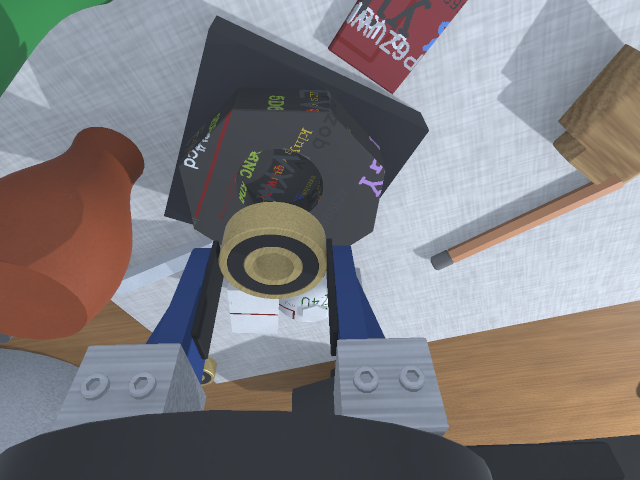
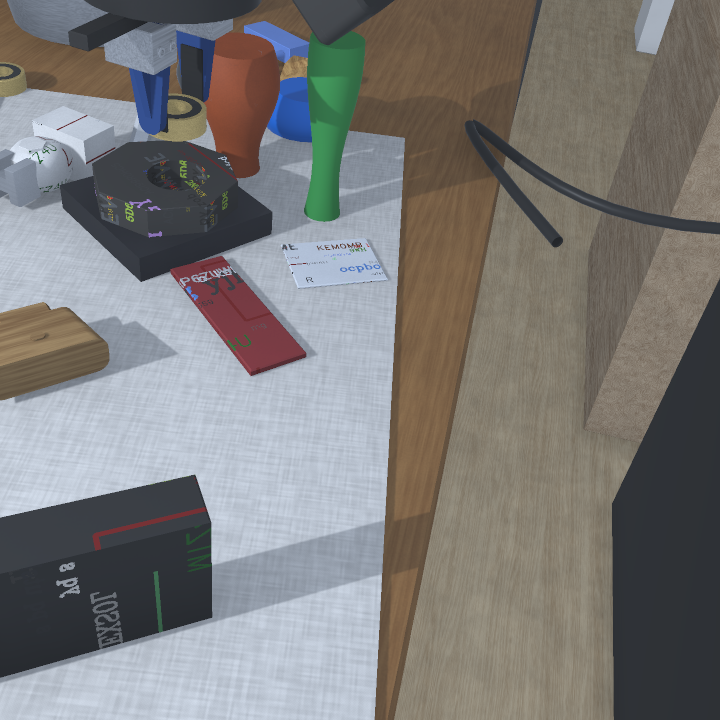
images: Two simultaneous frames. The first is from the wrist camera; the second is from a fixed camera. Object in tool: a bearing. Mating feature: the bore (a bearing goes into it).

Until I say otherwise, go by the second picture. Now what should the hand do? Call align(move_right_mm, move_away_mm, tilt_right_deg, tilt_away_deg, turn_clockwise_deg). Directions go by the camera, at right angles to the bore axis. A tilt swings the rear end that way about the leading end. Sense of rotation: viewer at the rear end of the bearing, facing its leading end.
align(0.0, 0.0, 0, 0, 0)
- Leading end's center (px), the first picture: [275, 240]
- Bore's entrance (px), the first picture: [279, 187]
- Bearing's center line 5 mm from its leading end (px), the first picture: [274, 253]
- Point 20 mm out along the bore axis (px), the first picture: [276, 228]
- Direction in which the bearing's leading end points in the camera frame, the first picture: [-0.03, -0.70, 0.71]
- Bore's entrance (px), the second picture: [177, 174]
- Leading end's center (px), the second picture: [175, 126]
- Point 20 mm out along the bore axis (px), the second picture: [175, 136]
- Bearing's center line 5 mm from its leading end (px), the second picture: [175, 116]
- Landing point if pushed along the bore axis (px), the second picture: [177, 174]
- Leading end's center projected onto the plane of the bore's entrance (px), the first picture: [279, 187]
